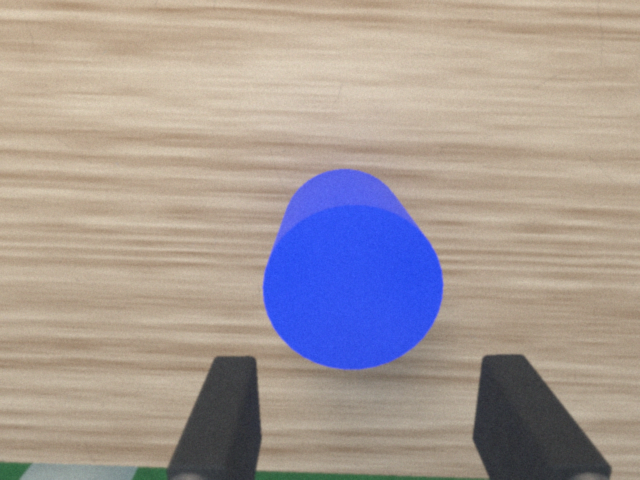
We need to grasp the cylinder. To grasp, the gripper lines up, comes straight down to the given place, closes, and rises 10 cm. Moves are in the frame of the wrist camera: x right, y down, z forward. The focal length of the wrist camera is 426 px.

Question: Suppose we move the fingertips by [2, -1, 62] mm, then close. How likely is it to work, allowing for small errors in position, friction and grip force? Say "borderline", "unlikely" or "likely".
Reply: borderline

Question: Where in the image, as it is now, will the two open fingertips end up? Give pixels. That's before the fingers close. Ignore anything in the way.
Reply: [287, 338] and [424, 337]

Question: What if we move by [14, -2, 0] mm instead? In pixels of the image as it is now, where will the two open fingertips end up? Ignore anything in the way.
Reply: [316, 391] and [533, 390]

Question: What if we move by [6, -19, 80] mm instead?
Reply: [299, 287] and [422, 286]
